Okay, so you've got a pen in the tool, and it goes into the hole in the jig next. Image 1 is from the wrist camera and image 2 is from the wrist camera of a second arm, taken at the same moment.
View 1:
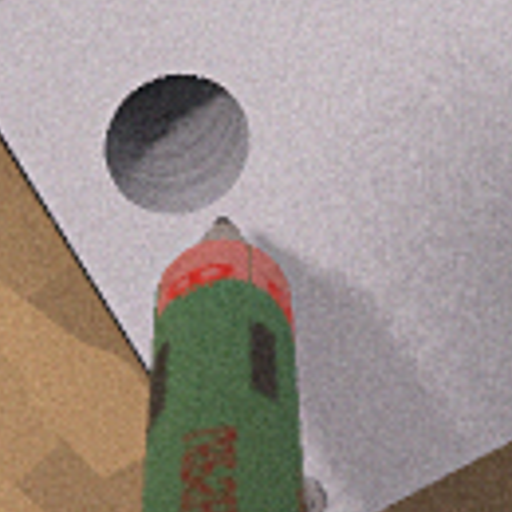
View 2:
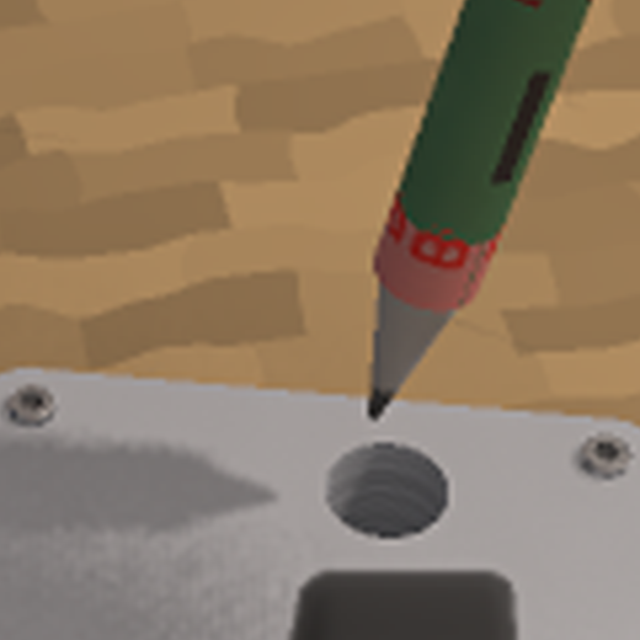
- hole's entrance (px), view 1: (177, 145)
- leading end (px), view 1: (223, 222)
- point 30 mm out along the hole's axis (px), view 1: (242, 318)
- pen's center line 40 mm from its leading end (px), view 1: (223, 428)
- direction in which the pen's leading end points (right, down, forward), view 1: [0.00, -0.55, 0.84]
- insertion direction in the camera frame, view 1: [-0.17, -0.63, 0.76]
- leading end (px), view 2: (373, 416)
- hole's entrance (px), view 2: (386, 490)
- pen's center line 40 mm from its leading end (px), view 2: (497, 81)
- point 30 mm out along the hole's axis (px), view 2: (411, 273)
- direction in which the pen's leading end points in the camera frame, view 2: [-0.16, 0.63, 0.76]
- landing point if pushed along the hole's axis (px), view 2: (364, 495)
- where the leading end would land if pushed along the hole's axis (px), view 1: (199, 160)
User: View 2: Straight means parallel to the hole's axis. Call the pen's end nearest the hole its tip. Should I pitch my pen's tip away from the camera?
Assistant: Yes.
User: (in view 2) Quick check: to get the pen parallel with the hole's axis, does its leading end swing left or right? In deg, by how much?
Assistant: right, 11°
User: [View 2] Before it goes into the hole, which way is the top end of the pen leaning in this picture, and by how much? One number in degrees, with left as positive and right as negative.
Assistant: -11°
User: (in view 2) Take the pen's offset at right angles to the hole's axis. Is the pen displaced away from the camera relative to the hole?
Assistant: No
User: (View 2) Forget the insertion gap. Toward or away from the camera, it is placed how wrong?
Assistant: Too much toward the camera
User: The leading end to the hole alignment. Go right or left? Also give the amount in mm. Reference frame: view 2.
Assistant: right, 2 mm
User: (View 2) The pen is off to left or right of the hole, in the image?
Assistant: Left
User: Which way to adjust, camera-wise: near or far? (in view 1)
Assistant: Near.
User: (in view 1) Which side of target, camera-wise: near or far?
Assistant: Far.
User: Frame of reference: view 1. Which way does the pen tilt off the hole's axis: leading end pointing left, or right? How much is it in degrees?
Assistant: right, 7°
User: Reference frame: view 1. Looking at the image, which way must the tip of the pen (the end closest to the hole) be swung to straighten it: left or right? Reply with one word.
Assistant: left
